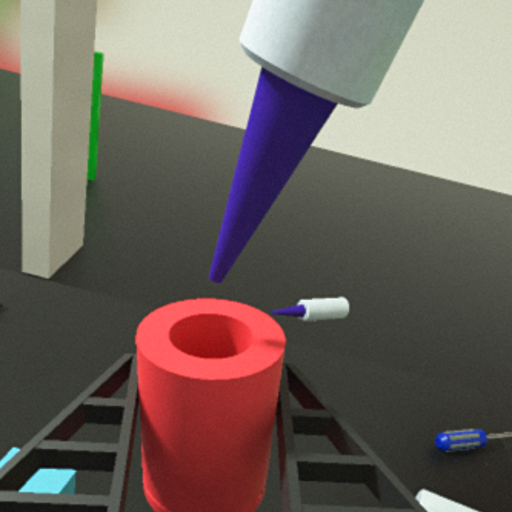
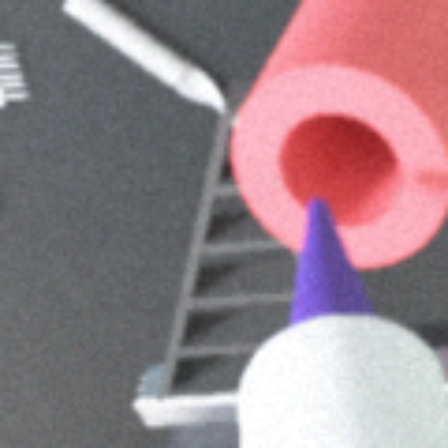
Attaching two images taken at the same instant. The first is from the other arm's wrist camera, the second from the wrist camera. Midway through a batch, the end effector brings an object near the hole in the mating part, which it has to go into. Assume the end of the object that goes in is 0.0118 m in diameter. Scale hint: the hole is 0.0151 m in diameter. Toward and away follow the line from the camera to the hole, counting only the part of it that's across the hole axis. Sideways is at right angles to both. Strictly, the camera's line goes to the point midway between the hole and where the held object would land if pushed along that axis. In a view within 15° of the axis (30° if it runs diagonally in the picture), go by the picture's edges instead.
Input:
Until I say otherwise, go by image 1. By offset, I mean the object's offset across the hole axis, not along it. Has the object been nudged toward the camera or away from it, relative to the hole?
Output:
Away from it
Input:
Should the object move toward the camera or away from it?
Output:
toward
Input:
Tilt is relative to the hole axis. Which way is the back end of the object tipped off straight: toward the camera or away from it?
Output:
The back end is tipped toward the camera.
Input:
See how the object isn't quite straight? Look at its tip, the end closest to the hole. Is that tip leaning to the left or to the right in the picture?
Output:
Left
